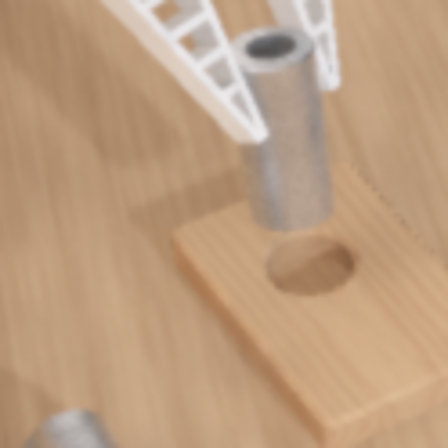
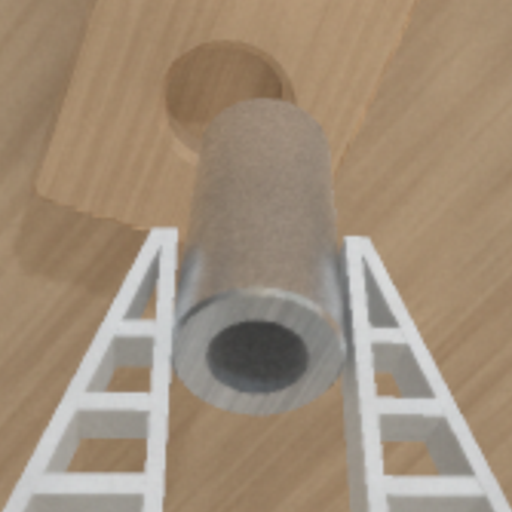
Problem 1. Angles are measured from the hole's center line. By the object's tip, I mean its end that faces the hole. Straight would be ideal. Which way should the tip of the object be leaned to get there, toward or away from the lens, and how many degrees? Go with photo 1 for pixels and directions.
Away from the lens, 9.7°
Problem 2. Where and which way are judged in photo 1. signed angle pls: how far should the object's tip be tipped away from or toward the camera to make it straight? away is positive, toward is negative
+9.7°
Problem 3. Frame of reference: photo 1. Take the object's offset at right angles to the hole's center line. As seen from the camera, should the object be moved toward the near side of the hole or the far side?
far
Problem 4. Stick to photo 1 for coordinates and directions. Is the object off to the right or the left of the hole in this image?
The left
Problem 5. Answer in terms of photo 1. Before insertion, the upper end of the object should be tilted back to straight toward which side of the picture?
Right
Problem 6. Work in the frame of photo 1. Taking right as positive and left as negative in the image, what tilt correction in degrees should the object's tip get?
-4.1°
